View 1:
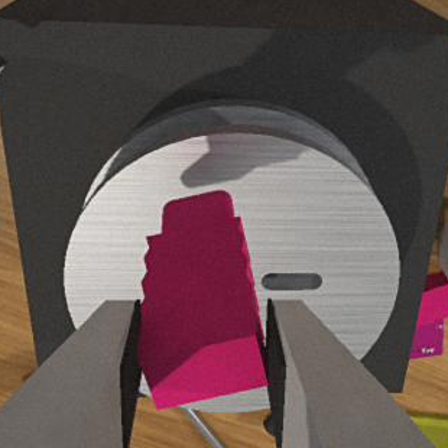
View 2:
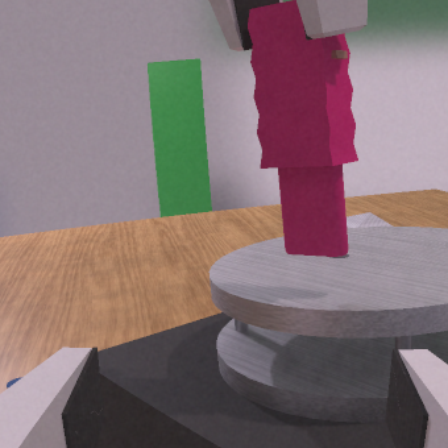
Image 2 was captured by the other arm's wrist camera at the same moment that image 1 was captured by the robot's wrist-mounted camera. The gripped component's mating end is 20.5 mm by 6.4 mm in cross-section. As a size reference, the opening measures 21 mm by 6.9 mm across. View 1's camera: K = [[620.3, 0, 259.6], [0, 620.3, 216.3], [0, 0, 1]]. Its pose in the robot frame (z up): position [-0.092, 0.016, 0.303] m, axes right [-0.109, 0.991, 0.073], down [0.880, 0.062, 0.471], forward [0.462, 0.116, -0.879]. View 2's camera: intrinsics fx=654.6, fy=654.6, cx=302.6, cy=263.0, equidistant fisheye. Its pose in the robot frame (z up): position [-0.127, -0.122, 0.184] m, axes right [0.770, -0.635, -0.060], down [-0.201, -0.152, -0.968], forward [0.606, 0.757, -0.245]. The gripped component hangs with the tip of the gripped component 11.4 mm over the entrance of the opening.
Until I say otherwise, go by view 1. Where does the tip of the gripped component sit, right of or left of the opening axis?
left
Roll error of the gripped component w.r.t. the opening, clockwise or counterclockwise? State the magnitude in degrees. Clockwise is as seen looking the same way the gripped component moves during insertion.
13° counterclockwise
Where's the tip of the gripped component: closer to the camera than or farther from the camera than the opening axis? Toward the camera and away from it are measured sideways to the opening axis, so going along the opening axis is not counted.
closer
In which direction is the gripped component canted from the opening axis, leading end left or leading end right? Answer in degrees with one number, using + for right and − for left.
-2
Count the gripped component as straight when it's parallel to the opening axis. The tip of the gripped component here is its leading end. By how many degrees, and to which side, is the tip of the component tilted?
2° to the left
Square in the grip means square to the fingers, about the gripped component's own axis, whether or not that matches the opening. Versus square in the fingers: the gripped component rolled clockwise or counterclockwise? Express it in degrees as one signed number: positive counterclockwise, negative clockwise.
13
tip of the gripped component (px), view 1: (197, 204)
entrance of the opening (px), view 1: (291, 281)
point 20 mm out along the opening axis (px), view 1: (299, 318)
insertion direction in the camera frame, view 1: [-0.07, -0.47, 0.88]
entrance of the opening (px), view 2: (326, 253)
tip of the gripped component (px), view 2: (316, 253)
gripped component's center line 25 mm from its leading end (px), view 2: (309, 166)
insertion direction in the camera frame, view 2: [0.06, 0.97, 0.24]
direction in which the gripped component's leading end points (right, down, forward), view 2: [0.08, 0.97, 0.22]
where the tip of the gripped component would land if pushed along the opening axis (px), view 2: (318, 291)
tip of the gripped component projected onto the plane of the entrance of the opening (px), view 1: (197, 187)
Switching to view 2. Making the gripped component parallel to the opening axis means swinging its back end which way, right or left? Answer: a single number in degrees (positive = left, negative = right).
-1
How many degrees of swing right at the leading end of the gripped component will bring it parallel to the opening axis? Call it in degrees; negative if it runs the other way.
-1
